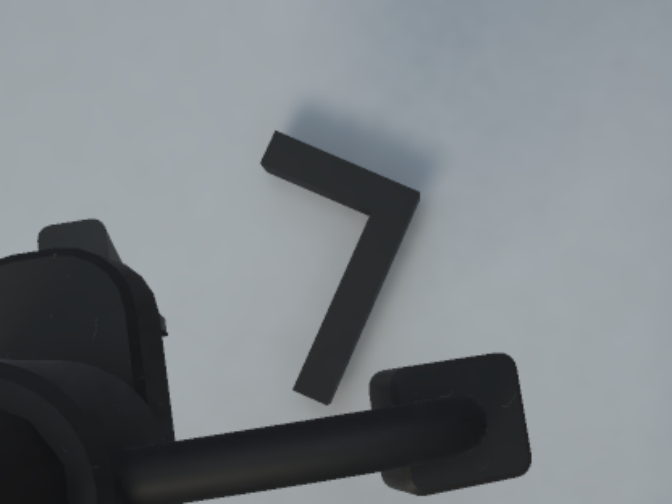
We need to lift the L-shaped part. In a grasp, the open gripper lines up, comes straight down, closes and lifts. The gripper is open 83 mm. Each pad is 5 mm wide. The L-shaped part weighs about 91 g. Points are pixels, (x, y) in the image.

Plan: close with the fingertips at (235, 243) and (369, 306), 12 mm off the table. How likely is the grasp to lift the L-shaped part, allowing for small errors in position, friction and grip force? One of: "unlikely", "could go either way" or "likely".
could go either way
